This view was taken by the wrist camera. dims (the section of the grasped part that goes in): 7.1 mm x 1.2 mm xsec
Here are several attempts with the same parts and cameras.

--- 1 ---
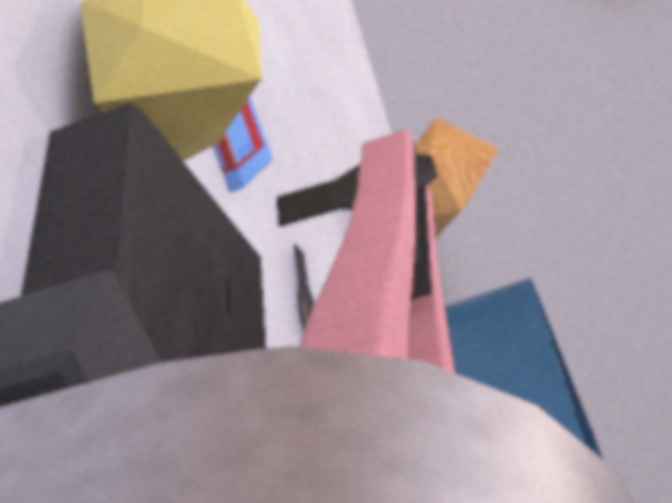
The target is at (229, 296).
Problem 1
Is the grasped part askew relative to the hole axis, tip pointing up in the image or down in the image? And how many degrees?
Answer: 2.3 deg up
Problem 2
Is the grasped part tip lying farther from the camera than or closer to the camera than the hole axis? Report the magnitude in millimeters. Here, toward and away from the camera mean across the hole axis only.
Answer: 4.8 mm farther
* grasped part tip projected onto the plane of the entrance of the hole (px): (220, 231)
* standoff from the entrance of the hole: 11.7 mm

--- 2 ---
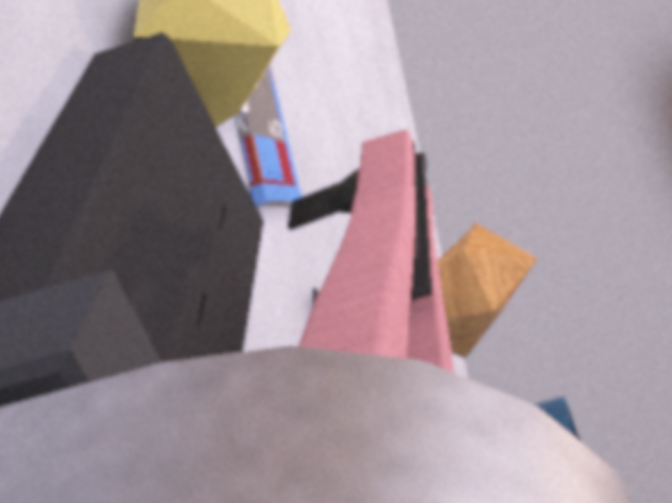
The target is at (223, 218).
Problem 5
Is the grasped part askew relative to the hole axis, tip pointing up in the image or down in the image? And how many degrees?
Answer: 4.3 deg down
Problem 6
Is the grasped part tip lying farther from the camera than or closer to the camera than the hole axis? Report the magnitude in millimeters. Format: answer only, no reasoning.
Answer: 1.8 mm closer
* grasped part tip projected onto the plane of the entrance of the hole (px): (223, 235)
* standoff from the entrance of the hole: 14.4 mm

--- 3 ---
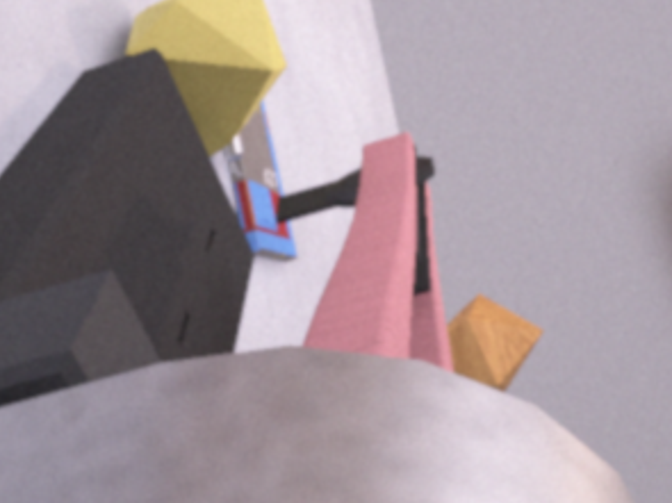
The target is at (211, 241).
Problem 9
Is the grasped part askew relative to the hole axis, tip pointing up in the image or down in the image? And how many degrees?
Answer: 1.3 deg up
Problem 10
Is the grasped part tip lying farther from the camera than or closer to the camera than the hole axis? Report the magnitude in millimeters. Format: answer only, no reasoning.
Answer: 1.4 mm closer
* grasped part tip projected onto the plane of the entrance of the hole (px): (206, 232)
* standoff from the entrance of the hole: 14.8 mm

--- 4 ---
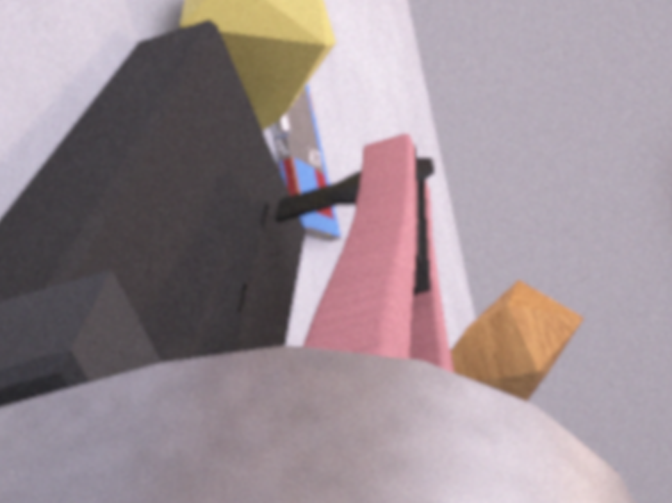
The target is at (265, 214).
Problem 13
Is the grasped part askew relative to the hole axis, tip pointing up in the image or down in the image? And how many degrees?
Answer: 0.0 deg
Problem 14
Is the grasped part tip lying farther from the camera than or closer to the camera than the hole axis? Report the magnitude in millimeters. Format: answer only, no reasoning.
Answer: 0.0 mm
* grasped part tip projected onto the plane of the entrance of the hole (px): (265, 214)
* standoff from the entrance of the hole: 2.5 mm

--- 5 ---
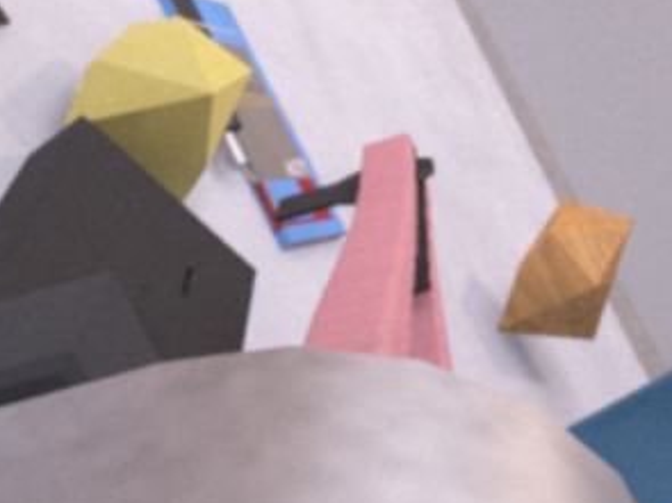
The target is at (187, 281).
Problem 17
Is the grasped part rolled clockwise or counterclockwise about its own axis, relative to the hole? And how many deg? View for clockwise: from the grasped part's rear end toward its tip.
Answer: 5.3 deg clockwise
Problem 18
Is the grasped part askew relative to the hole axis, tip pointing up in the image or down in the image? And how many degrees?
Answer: 17.3 deg up
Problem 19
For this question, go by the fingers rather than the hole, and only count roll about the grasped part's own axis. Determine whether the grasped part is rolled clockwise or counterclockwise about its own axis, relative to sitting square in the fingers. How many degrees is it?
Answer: 0.0 deg
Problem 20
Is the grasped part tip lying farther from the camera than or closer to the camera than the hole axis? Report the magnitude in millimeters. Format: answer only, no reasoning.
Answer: 0.1 mm closer
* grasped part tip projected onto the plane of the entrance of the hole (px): (183, 274)
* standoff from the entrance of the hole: 24.8 mm

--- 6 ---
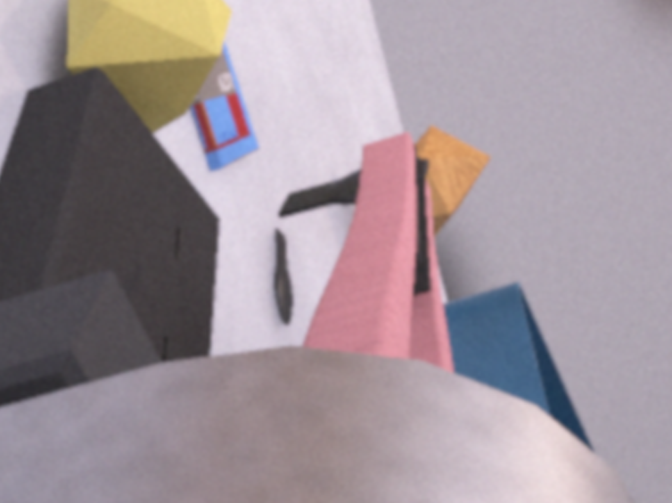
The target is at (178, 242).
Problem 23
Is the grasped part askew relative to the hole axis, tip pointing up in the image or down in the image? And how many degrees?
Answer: 2.0 deg up
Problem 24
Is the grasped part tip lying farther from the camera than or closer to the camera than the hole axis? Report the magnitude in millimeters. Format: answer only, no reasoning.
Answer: 5.1 mm closer
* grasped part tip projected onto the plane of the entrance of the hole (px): (166, 242)
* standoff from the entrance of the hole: 25.7 mm

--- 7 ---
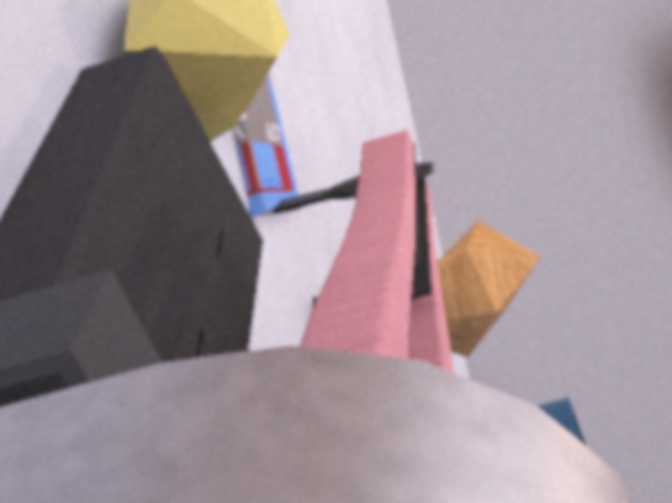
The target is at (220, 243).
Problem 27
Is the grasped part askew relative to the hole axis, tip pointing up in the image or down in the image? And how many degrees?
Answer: 1.9 deg up
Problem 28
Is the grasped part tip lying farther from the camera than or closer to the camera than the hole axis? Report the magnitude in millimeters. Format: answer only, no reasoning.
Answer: 1.8 mm farther
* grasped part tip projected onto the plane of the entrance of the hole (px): (219, 223)
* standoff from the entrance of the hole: 12.1 mm

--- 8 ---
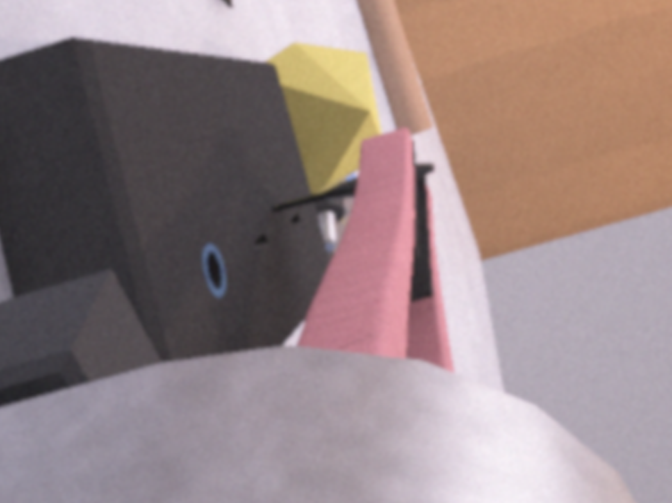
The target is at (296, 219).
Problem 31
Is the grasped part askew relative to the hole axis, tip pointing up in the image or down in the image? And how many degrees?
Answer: 1.7 deg up
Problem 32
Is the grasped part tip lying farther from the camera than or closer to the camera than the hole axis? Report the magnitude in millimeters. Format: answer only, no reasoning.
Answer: 12.1 mm closer
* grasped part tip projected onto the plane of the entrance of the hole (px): (275, 208)
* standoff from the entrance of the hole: 0.3 mm
